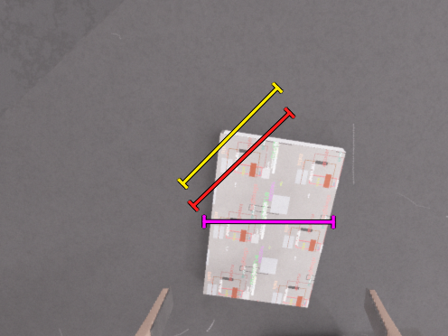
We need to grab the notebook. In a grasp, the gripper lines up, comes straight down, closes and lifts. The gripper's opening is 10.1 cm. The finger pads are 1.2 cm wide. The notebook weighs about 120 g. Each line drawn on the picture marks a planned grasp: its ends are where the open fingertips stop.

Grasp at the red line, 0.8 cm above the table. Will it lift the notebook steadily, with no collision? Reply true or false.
false
